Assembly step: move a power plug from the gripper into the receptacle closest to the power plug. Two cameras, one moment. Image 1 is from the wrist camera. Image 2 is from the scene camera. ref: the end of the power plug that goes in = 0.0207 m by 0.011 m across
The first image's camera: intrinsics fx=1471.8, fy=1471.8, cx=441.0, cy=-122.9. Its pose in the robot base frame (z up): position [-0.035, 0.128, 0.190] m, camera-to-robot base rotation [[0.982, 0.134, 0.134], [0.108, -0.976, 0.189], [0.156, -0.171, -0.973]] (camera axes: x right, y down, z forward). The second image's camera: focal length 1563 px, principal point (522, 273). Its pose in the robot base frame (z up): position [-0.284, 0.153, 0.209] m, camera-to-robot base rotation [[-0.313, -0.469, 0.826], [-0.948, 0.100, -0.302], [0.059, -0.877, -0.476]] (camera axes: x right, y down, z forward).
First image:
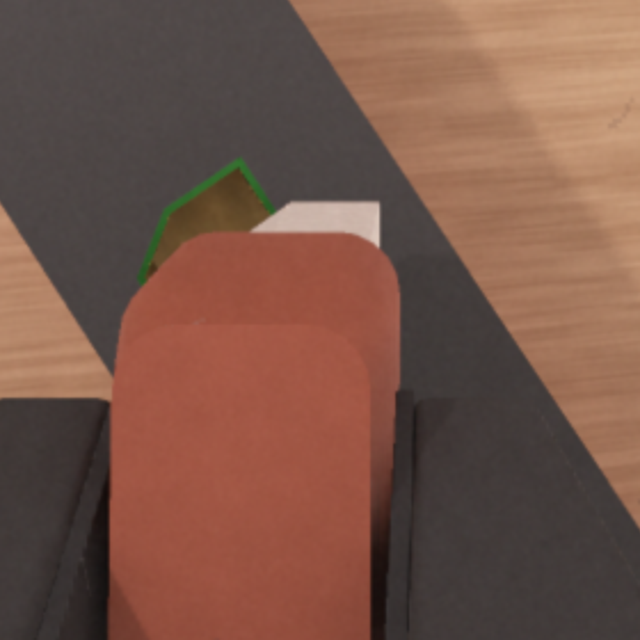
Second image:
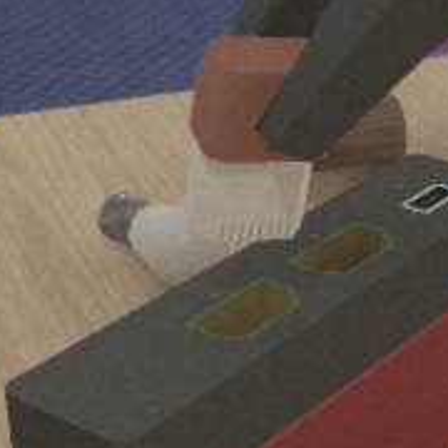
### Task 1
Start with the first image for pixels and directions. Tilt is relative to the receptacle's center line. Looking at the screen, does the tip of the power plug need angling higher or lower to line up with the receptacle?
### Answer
Lower
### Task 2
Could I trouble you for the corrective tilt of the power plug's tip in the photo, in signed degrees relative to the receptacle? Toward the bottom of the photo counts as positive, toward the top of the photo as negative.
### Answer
+7.0°
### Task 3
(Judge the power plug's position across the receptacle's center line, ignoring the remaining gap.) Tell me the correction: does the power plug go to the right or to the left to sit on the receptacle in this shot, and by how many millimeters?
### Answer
To the left, 4 millimeters
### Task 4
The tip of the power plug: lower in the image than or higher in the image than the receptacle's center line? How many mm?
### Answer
lower, 1 mm
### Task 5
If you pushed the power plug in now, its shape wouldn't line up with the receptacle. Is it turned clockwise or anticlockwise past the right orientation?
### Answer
It's turned clockwise past it.
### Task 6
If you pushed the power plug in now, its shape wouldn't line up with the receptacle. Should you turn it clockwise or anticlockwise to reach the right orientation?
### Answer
Turn it anticlockwise.
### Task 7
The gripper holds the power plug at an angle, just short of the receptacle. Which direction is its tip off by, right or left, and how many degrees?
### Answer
Right, 8.9 degrees
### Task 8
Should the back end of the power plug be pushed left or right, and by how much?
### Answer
Right, 8.9°
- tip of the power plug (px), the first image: (305, 343)
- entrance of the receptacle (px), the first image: (250, 310)
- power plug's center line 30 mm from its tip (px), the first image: (253, 491)
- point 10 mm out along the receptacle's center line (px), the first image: (254, 325)
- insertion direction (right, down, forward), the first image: [-0.16, 0.17, 0.97]
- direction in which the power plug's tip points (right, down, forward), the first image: [0.00, 0.05, 1.00]
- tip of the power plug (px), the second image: (245, 224)
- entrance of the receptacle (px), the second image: (249, 310)
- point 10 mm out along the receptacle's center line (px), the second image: (248, 263)
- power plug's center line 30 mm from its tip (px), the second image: (268, 81)
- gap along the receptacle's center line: 16 mm
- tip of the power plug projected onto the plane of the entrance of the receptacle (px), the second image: (247, 301)
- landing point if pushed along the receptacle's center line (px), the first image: (292, 317)
